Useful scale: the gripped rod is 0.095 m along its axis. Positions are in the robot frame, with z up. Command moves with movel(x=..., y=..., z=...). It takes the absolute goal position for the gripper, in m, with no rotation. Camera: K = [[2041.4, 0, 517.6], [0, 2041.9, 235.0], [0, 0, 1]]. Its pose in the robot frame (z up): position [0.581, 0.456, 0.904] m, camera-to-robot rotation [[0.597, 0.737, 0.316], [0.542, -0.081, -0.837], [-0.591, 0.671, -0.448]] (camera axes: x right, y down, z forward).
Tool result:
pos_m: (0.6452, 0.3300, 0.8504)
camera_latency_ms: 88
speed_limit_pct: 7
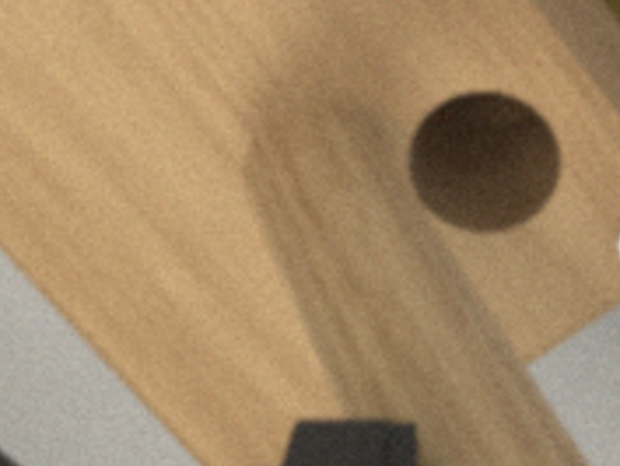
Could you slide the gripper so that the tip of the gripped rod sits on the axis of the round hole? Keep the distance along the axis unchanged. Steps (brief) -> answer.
Now at (0.6452, 0.3300, 0.8504)
Move by (0.0117, 0.0099, -0.0105)
x: 0.6452 + 0.0117 = 0.6569
y: 0.3300 + 0.0099 = 0.3399
z: 0.8504 - 0.0105 = 0.8399
So: movel(x=0.6569, y=0.3399, z=0.8399)
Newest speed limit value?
7%
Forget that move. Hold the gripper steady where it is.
movel(x=0.6452, y=0.3300, z=0.8504)
